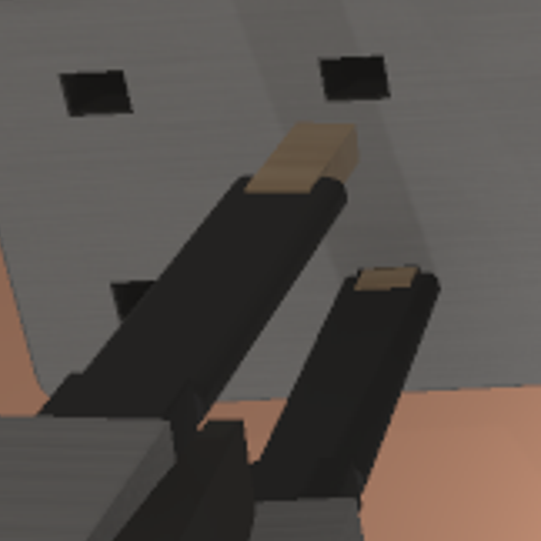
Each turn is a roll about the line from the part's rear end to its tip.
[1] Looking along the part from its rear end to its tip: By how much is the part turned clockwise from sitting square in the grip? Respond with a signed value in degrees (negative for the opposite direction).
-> 0

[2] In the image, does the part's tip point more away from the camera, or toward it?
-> Away

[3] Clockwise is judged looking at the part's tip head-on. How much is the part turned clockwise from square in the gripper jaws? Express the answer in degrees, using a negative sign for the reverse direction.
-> 0
